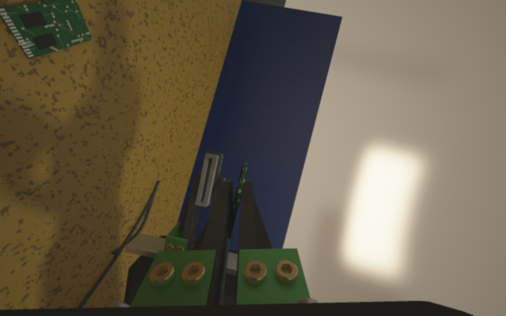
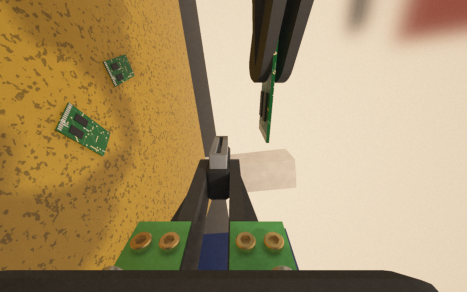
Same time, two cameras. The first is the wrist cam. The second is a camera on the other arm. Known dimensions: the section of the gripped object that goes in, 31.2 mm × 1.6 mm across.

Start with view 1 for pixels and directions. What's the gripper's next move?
Swing the gripped object's rear end 3° up in the image, pivoting on its tip. Move the gripped object 25.6 mm left. Then slide it straight in.
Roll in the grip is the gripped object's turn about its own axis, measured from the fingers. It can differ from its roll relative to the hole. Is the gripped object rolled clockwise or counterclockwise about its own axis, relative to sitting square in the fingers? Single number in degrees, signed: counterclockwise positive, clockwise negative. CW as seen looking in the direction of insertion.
-14
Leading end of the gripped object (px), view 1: [241, 181]
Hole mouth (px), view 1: [206, 180]
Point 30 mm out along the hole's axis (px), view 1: [194, 185]
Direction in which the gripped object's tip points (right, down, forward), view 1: [-0.02, -0.04, 1.00]
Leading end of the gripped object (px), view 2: [263, 134]
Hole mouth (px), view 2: [219, 143]
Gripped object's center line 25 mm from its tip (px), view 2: [266, 90]
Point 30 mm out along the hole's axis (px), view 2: [218, 88]
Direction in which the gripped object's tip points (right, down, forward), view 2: [-0.02, 0.95, 0.32]
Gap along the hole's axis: 3.9 mm
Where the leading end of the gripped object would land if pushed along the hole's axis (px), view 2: [262, 141]
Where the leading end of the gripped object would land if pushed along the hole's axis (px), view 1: [241, 180]
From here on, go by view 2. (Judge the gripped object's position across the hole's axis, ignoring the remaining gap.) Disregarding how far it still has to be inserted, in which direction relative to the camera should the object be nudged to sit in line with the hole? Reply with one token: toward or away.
toward
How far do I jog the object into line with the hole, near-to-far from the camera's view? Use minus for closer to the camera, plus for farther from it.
-6.3 mm
